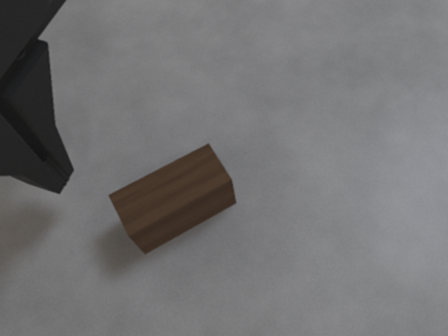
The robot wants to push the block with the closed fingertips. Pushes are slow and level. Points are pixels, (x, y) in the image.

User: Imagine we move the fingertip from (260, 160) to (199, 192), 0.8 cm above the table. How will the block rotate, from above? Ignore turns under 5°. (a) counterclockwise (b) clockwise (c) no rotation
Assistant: c
